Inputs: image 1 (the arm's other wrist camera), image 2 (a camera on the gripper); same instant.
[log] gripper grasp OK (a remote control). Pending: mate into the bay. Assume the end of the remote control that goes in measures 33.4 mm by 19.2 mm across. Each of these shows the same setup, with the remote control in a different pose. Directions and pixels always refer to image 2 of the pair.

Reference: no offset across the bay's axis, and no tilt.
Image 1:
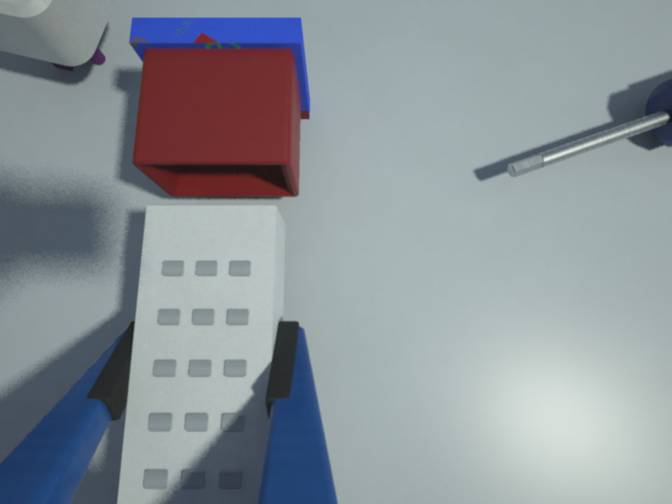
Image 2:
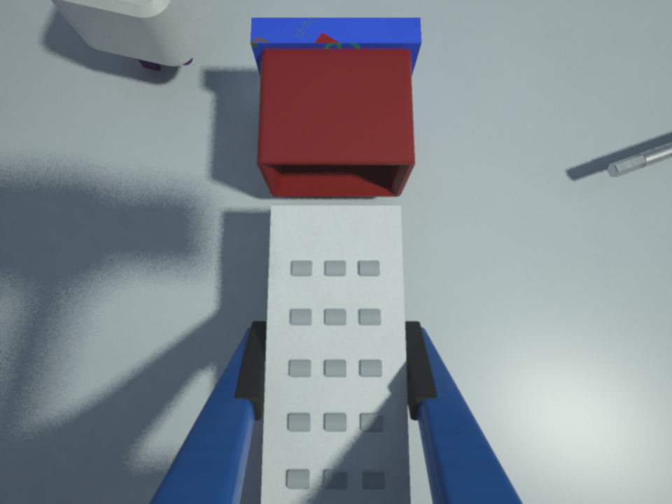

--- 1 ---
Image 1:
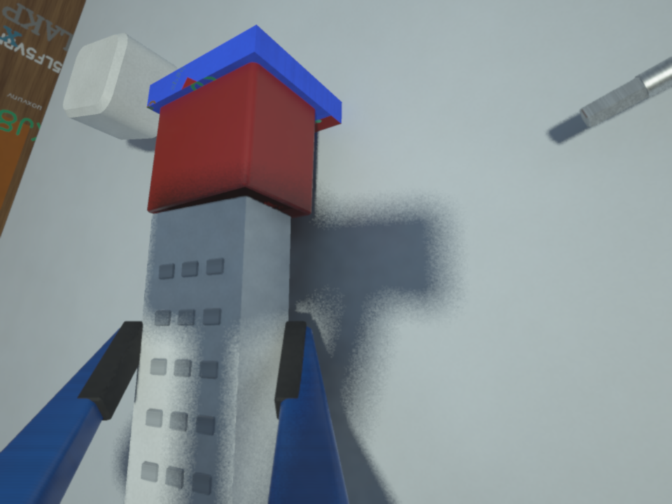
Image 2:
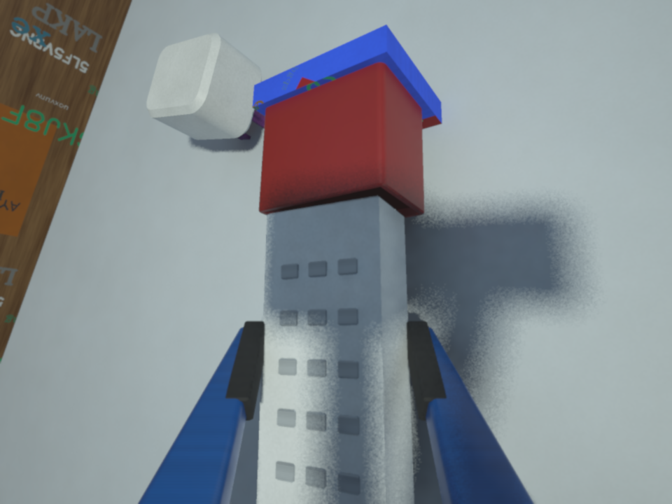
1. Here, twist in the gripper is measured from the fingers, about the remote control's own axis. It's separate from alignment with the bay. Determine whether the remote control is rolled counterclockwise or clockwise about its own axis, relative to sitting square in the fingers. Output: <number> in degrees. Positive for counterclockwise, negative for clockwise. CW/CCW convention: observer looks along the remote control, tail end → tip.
27
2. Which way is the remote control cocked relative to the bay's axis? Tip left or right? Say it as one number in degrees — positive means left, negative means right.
1
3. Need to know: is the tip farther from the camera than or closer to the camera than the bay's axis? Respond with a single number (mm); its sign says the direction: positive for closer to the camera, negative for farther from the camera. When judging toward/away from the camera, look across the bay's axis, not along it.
2
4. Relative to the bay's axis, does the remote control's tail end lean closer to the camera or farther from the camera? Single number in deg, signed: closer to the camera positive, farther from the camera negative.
-1
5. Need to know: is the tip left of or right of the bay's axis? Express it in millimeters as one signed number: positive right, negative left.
-1
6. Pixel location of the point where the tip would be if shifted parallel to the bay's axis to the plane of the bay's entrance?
[336, 211]
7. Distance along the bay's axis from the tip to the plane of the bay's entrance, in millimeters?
1 mm

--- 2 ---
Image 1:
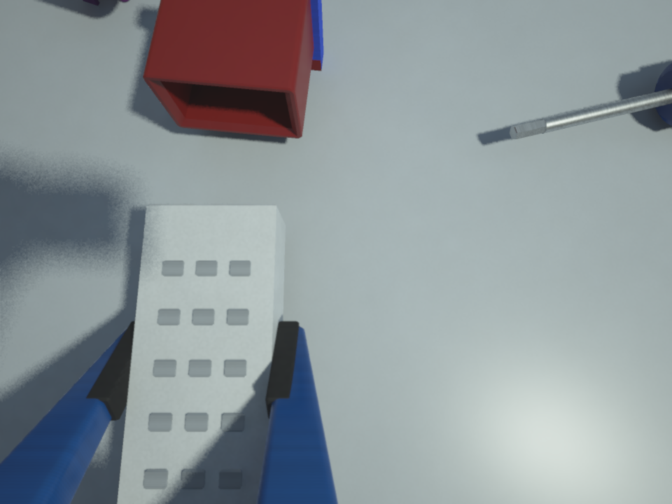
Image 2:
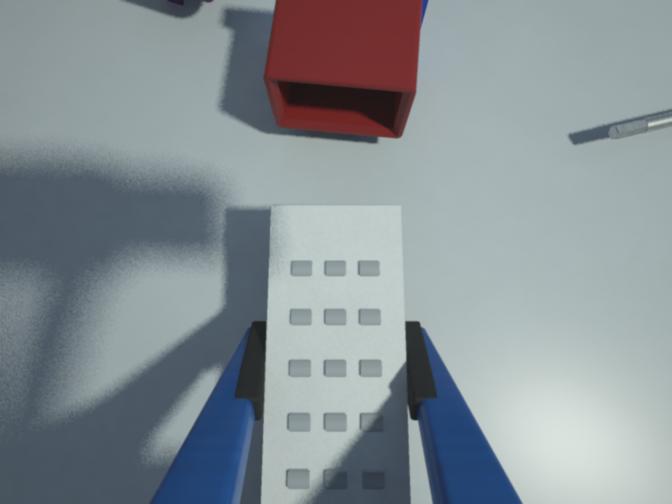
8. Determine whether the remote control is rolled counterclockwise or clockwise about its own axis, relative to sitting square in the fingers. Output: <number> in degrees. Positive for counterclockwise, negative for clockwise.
0
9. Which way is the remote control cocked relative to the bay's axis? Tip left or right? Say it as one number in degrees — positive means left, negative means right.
6
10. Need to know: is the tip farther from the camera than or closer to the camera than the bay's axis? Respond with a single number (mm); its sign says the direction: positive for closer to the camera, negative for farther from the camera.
-2
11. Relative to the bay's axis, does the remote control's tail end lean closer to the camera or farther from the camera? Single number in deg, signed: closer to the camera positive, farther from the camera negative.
0
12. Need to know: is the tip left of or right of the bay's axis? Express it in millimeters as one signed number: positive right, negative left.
2
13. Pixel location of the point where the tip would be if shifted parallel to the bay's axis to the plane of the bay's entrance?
[346, 114]
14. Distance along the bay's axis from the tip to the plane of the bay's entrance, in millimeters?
31 mm

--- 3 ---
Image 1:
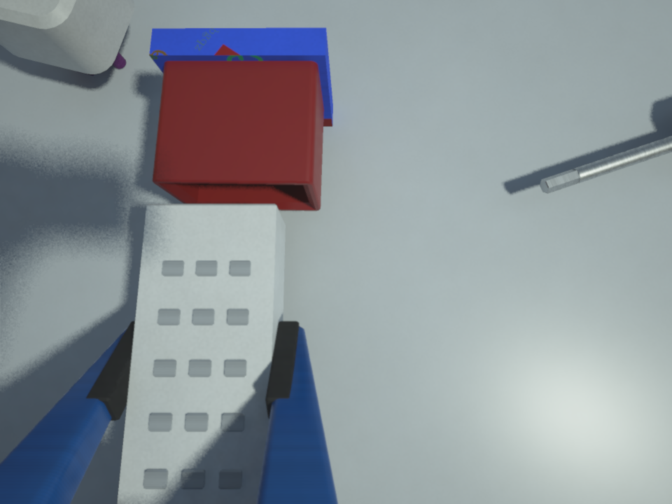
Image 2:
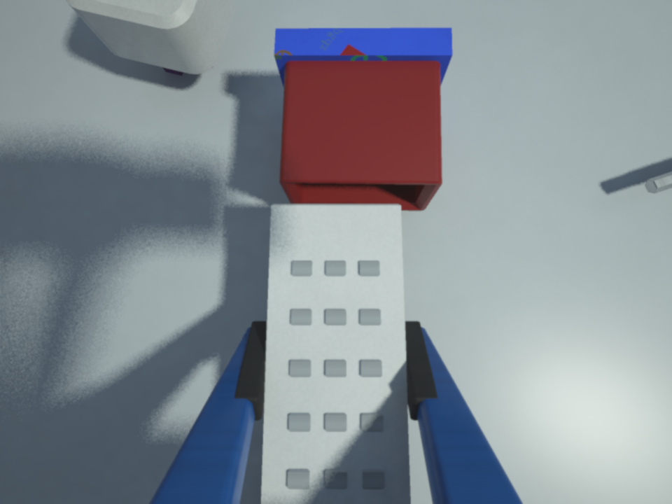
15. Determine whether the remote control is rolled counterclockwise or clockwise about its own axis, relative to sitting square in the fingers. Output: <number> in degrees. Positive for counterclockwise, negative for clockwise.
0
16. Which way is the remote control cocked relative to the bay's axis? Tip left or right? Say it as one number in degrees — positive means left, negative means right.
2
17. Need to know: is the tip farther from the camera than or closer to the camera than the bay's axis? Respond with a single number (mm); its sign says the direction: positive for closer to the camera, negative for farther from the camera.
-1
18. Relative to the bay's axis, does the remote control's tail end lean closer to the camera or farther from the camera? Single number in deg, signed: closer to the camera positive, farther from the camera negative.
2
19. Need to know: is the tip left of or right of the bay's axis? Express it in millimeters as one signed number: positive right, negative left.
-6
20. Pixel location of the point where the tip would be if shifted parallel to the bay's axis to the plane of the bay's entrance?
[336, 198]
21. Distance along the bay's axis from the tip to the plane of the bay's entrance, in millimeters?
5 mm

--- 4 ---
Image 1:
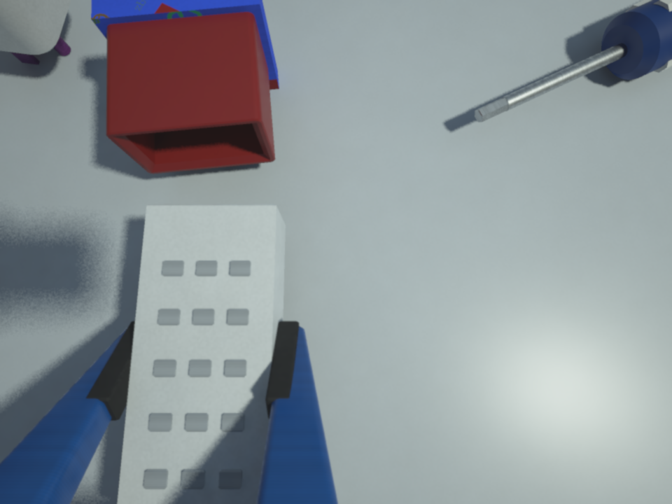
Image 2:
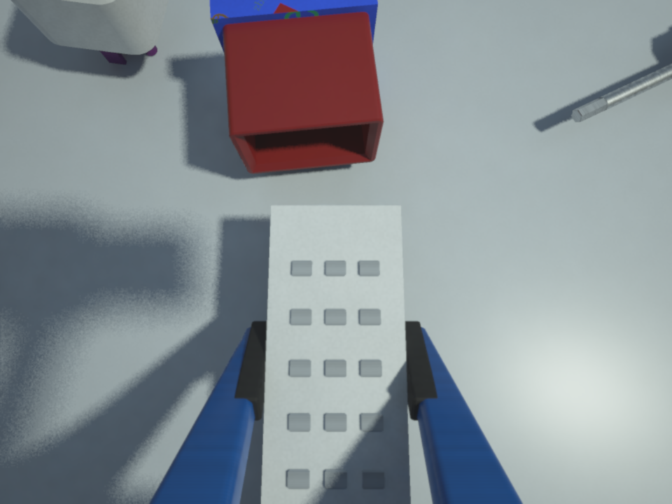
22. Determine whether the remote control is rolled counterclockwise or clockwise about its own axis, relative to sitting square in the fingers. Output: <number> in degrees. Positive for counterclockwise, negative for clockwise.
0
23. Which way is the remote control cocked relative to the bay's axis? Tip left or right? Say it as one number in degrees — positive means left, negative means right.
-6
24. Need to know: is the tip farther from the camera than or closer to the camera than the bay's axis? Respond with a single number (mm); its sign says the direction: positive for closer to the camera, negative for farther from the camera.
0
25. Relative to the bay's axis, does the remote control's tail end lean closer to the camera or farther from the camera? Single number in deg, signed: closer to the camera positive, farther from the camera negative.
0
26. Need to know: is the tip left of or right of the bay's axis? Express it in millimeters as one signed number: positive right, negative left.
6
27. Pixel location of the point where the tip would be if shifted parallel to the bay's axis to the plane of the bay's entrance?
[328, 147]
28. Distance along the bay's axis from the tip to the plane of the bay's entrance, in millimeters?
20 mm

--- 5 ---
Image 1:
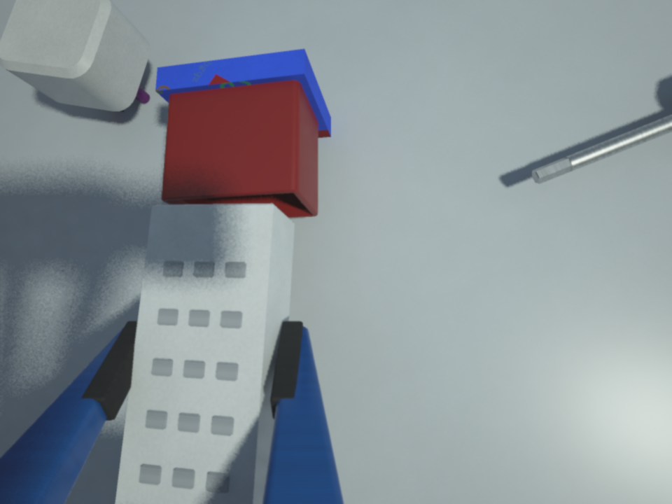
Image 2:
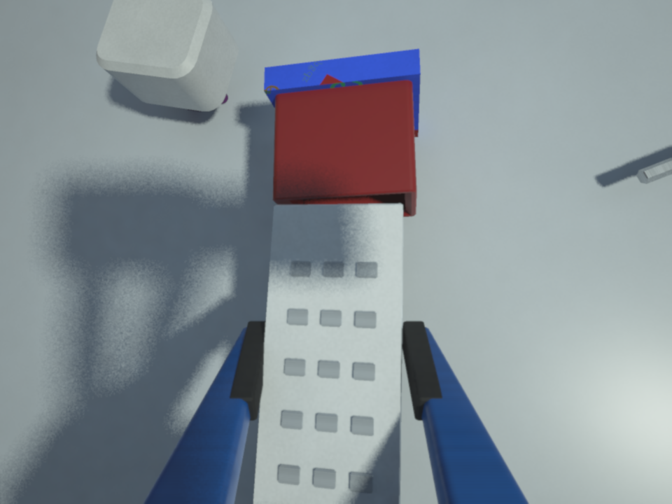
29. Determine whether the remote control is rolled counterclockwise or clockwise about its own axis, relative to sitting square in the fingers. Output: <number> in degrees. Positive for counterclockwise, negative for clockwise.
10
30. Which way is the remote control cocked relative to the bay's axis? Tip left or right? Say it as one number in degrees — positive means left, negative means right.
-3
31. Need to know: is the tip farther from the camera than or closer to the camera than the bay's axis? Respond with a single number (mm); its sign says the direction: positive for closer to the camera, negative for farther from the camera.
11
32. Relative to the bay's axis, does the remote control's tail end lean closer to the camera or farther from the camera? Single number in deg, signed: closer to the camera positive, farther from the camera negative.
0
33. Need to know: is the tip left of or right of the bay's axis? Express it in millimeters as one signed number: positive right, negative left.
-2
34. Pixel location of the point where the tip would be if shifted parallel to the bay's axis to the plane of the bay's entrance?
[342, 197]
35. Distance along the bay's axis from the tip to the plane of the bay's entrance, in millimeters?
5 mm
